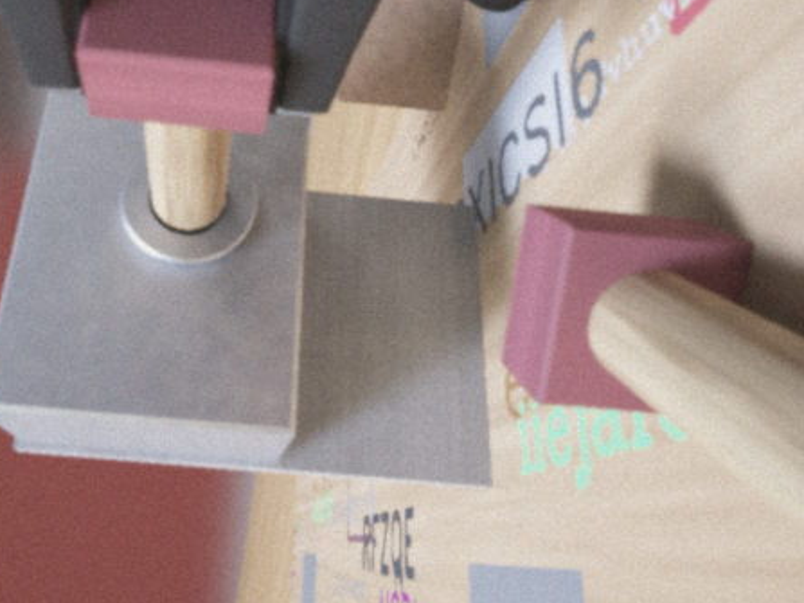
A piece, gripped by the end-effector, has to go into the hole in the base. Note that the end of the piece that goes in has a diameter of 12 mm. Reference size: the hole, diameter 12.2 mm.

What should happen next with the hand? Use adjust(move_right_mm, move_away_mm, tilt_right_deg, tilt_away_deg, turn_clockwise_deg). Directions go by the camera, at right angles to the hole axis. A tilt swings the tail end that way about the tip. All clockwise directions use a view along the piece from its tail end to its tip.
adjust(0.0, 0.0, 0, 0, 0)

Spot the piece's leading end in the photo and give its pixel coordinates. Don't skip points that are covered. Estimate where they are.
(189, 197)

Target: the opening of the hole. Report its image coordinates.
(189, 198)

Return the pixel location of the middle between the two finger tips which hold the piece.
(187, 61)

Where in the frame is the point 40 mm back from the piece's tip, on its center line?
(187, 47)

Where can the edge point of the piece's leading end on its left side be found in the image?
(156, 198)

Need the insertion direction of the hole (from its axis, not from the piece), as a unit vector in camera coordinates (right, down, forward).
[-0.07, 0.43, 0.90]

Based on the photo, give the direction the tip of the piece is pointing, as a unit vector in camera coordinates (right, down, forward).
[-0.08, 0.44, 0.90]

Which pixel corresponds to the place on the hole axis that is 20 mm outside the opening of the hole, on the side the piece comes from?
(187, 136)

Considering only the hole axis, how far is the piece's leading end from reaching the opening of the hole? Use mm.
0 mm

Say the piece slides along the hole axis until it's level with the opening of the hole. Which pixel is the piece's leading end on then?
(189, 198)

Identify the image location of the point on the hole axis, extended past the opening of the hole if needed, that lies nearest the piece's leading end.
(189, 197)

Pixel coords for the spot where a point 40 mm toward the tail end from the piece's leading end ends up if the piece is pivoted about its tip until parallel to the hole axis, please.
(184, 47)

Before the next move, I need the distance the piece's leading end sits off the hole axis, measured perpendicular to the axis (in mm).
0 mm
